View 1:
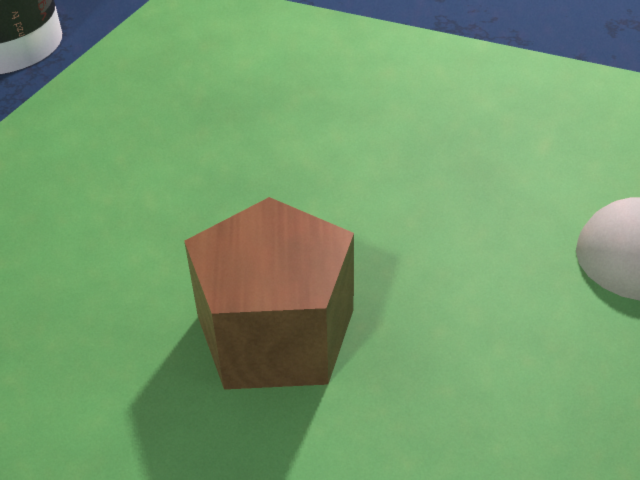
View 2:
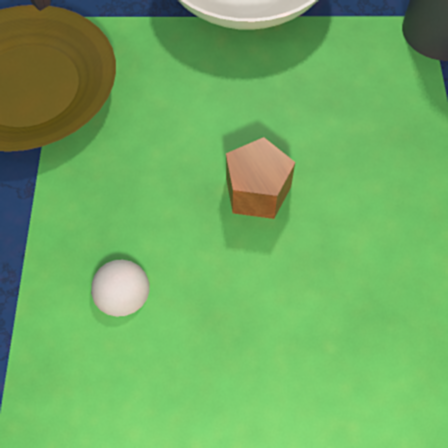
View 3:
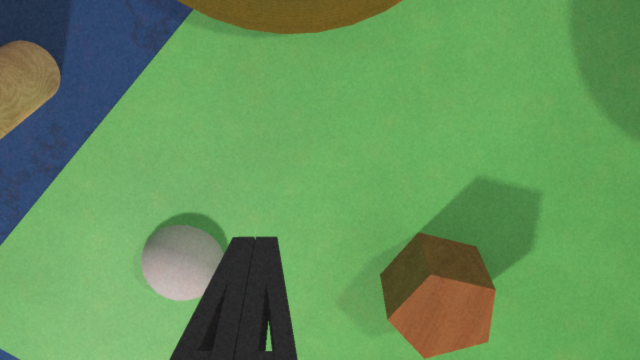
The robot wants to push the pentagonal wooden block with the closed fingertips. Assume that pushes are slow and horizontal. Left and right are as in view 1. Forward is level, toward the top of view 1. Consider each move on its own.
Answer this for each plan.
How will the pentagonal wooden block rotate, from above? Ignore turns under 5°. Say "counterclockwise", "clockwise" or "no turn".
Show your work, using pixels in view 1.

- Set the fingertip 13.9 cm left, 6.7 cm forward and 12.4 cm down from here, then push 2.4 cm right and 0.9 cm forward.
Center of mass: [272, 295]
Path: [145, 336] to [234, 310]
Looking along the push, its line passes 1.1 cm right of the center of mass.
Pushing on the right turns it counterclockwise.
Answer: counterclockwise

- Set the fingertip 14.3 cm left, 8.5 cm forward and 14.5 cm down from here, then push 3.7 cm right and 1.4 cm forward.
Center of mass: [272, 295]
Path: [152, 336] to [273, 301]
Looking along the push, its line passes 0.7 cm left of the center of mass.
Pushing on the left turns it clockwise.
Answer: clockwise

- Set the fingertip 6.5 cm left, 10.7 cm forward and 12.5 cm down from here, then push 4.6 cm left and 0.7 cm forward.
Center of mass: [272, 295]
Path: [402, 236] to [256, 224]
Looking along the push, its line passes 2.1 cm right of the center of mass.
Pushing on the right turns it counterclockwise.
Answer: counterclockwise
